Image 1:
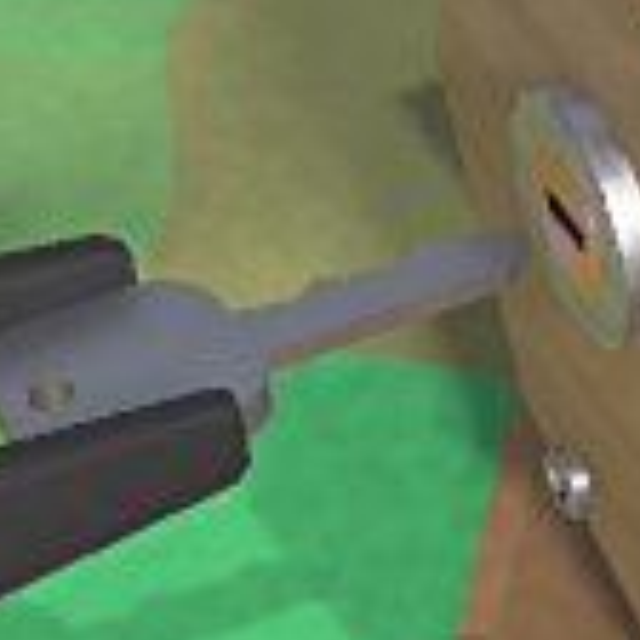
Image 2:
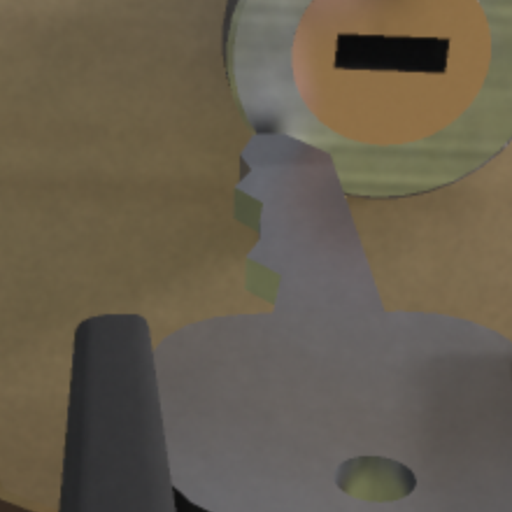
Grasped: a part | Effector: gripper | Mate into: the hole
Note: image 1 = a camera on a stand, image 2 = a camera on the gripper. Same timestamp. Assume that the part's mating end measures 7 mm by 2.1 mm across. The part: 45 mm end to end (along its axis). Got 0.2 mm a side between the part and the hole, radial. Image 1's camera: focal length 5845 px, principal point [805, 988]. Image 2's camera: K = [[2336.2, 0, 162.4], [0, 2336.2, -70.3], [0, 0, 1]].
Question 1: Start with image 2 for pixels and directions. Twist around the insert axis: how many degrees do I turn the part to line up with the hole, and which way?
3°, clockwise

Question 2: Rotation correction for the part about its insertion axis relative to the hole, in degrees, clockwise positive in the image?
+3

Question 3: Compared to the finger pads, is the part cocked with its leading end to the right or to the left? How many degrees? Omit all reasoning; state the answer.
Left, 1°

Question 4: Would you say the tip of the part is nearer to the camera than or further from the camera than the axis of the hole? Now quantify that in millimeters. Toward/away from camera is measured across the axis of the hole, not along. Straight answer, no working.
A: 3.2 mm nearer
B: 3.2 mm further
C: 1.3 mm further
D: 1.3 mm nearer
B

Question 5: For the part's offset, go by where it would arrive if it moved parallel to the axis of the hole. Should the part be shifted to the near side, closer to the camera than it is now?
Yes

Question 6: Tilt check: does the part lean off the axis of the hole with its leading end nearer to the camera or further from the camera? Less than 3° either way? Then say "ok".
ok

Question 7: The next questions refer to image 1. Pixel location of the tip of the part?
[523, 243]

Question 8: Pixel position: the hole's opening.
[566, 221]

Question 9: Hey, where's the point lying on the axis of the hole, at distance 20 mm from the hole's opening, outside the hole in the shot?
[331, 303]

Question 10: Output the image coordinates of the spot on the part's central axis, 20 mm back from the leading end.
[293, 324]

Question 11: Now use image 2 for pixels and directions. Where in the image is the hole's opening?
[391, 53]

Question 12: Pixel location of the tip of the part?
[268, 149]

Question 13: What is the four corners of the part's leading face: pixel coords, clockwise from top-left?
[253, 134], [285, 134], [284, 164], [252, 164]

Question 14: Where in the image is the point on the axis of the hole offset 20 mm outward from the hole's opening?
[449, 190]

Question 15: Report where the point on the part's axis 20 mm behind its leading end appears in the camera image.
[312, 299]

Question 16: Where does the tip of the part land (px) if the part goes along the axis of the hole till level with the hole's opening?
[267, 142]

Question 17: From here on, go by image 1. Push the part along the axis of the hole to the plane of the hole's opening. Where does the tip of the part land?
[535, 239]

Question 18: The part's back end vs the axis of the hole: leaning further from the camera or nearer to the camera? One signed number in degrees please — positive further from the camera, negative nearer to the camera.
-1
